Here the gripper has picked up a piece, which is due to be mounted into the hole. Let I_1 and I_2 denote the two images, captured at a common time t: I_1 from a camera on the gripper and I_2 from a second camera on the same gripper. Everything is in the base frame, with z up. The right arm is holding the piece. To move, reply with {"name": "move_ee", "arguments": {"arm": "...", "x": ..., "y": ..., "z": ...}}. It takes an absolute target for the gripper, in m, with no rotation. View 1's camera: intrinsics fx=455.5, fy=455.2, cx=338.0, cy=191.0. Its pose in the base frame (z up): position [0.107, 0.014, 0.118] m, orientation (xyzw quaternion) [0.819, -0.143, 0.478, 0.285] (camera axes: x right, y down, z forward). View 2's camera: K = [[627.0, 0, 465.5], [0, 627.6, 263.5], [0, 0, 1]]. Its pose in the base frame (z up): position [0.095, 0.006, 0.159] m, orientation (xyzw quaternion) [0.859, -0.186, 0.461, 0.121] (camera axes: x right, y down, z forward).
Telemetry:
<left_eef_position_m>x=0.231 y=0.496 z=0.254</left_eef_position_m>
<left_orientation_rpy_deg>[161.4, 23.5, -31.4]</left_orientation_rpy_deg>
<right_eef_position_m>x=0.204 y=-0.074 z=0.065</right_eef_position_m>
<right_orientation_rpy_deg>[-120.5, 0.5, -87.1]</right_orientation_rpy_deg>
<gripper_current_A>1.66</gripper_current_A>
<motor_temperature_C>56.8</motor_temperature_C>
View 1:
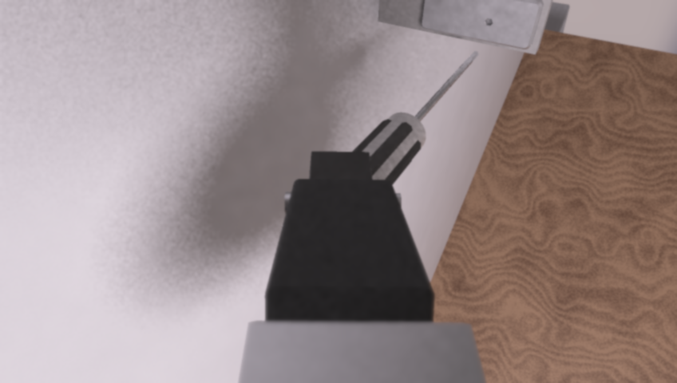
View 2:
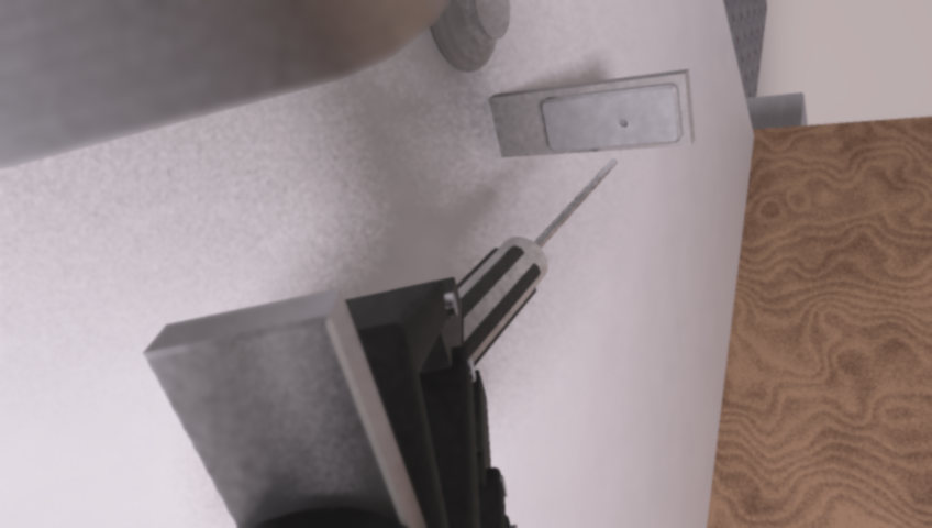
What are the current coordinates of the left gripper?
x=0.231 y=0.496 z=0.254

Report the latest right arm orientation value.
[-120.5, 0.5, -87.1]

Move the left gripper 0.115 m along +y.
{"name": "move_ee", "arguments": {"arm": "left", "x": 0.231, "y": 0.611, "z": 0.254}}
